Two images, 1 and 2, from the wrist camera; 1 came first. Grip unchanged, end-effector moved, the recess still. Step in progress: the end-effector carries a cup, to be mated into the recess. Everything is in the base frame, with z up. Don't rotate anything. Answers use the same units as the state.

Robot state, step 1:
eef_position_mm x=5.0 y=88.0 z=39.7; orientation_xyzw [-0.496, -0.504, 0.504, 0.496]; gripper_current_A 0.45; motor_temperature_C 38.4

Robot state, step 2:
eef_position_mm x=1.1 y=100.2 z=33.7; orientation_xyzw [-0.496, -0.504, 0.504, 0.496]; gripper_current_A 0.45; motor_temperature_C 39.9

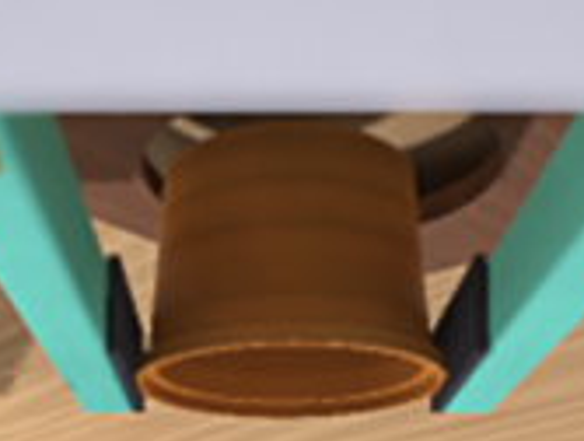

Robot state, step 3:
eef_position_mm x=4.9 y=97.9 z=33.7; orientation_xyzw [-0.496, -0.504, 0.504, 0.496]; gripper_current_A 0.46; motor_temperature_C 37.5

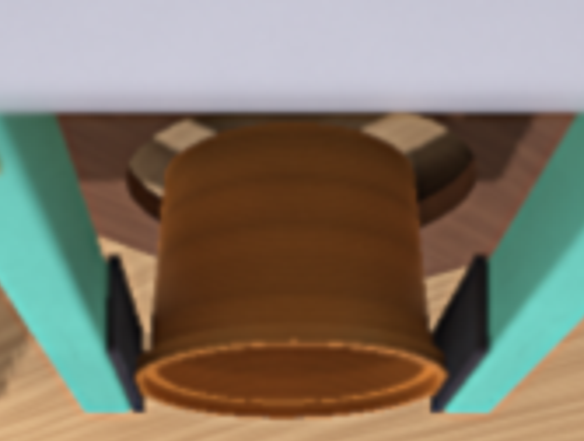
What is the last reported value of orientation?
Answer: [-0.496, -0.504, 0.504, 0.496]
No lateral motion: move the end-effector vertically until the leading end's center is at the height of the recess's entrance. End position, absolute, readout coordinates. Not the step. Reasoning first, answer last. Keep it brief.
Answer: Now at x=4.9 y=97.9 z=33.7
Move by x=0.0 y=0.0 z=-0.2
x: 4.9 + 0.0 = 4.9
y: 97.9 + 0.0 = 97.9
z: 33.7 - 0.2 = 33.5
Final answer: x=4.9 y=97.9 z=33.5
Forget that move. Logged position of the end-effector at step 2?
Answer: x=1.1 y=100.2 z=33.7
